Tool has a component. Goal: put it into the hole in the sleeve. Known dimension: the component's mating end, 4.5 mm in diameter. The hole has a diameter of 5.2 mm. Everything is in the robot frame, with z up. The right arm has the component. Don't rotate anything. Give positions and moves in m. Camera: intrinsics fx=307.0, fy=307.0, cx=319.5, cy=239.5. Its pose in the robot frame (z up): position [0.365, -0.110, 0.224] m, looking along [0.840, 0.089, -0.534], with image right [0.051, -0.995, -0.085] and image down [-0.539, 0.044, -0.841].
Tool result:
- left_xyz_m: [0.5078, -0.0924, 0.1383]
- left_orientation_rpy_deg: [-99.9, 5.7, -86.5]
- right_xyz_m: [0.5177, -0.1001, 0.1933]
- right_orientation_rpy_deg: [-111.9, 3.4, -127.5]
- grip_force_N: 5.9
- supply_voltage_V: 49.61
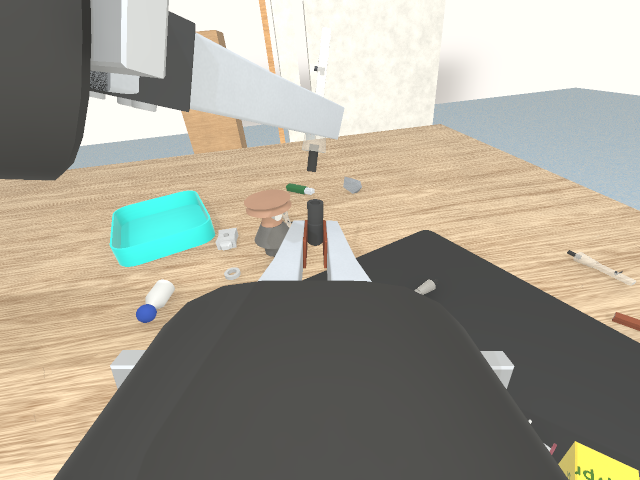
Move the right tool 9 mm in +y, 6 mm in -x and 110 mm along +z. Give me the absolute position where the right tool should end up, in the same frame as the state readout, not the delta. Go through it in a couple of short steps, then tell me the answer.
Now at [0.5177, -0.1001, 0.1933]
Move by [-0.0060, 0.0090, 0.1100]
x: 0.5177 - 0.0060 = 0.5117
y: -0.1001 + 0.0090 = -0.0911
z: 0.1933 + 0.1100 = 0.3033
Answer: [0.5117, -0.0911, 0.3033]
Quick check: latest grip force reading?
5.9 N
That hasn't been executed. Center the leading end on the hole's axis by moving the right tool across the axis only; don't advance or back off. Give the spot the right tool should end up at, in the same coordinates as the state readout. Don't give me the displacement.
[0.5167, -0.1021, 0.1931]
